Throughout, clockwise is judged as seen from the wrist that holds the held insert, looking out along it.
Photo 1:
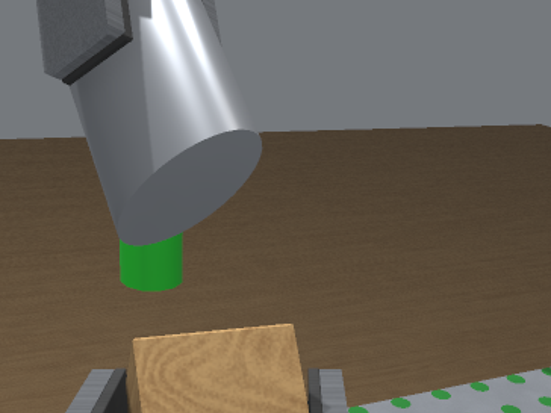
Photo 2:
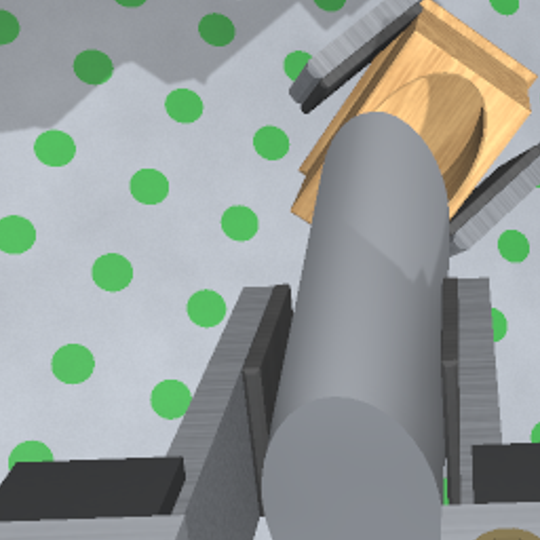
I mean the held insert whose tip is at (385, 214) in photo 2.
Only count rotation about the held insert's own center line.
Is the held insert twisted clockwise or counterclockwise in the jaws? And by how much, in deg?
1 deg counterclockwise
